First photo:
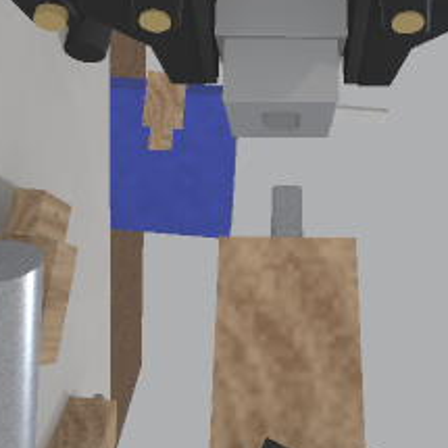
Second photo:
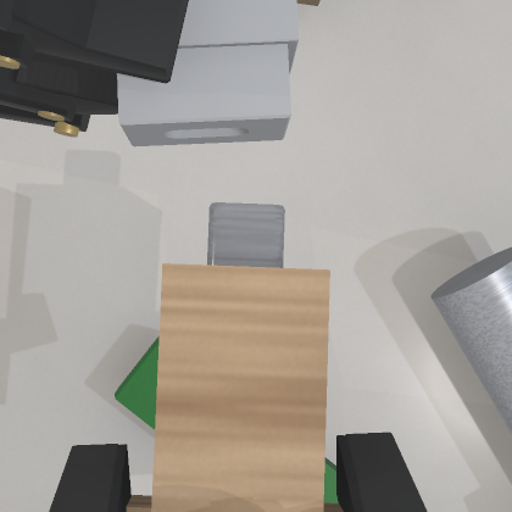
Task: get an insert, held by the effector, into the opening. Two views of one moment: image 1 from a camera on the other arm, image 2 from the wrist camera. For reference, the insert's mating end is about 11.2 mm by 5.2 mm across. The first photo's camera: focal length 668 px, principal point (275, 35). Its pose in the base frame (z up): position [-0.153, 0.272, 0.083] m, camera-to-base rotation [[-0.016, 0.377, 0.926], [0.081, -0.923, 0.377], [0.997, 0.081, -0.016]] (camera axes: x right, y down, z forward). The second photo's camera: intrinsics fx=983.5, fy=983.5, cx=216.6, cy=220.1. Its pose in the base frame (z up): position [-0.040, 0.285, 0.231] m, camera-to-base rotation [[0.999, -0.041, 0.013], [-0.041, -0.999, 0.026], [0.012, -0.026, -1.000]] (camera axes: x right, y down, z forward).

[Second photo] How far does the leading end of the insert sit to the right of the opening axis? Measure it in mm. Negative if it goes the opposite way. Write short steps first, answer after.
Leading end at (247, 205), opening at (206, 133)
Gap along the axis ≈ 11.3 mm
Pushed straight in, it lands at (243, 130)
Its miss has a component of 37.3 px right
Scale that way ≈ 6.66 px/mm
Offset = 37.3 / 6.66 = 5.6 mm
Answer: 5.6
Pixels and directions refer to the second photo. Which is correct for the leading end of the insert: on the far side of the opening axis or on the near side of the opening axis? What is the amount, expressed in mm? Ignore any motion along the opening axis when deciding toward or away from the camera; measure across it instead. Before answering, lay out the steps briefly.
The second photo: leading end at (247, 205), opening at (206, 133)
The first photo: leading end at (286, 192), opening at (280, 121)
Let g be the gap along the axis, d the offset away from the second photo's camera, and s the offset to the right in the second photo
s ≈ 5.6 mm
In the second photo it looks 10.9 mm out along the axis: 0.98 g + 0.19 d = 10.9
In the first photo it looks 1.2 mm across the axis (right is positive): -1.0 d = 1.2
Solving: g = 11.4 mm, d = -1.2 mm
Answer: near side, 1.2 mm
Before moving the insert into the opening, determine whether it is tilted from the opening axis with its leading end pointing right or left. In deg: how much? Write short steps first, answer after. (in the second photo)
Leading end at (247, 205)
30 mm back along its center line: (239, 410)
If it were straight, that would be at (256, 410)
The difference has a component of 16.8 px left
At about 6.88 px/mm, that's 16.8 / 6.88 = 2.4 mm
Its back end leans asin(2.4 / 30) = 5° that way, so its leading end points right
Answer: right, 5°
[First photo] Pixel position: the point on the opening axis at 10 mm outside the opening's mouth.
(280, 179)
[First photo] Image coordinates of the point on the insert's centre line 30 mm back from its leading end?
(286, 385)
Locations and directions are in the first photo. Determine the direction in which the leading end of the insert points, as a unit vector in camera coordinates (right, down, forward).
[0.01, -0.89, 0.45]
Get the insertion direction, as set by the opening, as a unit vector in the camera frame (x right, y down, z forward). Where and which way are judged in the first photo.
[0.01, -0.93, 0.38]
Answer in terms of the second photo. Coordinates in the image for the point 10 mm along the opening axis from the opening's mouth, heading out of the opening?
(209, 198)
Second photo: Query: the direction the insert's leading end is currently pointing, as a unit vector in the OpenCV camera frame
[0.04, -0.99, 0.10]
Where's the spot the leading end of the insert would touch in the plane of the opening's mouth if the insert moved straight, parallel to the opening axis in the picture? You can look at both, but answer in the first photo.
(286, 129)
